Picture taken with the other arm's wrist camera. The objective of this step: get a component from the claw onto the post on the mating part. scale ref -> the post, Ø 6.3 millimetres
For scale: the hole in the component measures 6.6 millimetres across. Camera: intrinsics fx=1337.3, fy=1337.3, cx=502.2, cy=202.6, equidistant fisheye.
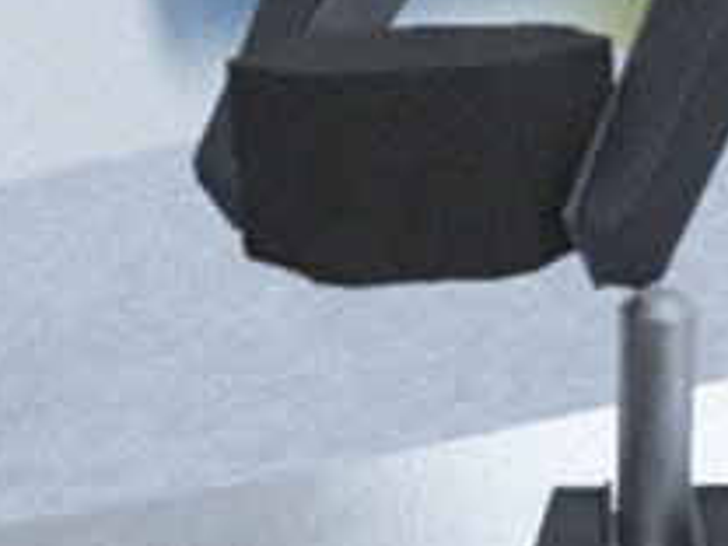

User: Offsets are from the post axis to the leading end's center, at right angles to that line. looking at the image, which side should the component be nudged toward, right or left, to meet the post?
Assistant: right
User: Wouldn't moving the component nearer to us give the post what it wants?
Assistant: Yes
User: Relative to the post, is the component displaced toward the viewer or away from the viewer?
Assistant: Away from the viewer
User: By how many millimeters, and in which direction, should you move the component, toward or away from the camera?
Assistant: 8.0 mm toward the camera
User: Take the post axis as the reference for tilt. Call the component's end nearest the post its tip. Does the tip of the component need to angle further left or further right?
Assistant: Further left
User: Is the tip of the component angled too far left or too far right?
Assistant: Too far right
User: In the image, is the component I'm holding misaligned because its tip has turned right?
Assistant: Yes
